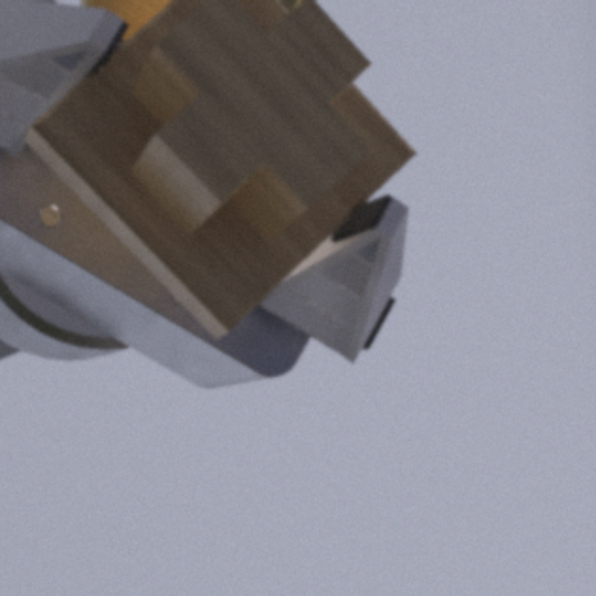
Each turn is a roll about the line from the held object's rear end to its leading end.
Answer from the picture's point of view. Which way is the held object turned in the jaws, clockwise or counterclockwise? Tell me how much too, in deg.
Clockwise, 16°
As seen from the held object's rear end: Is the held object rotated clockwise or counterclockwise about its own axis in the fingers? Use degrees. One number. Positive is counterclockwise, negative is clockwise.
+16
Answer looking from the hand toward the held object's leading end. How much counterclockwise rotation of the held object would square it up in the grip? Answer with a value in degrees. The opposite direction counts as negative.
-16
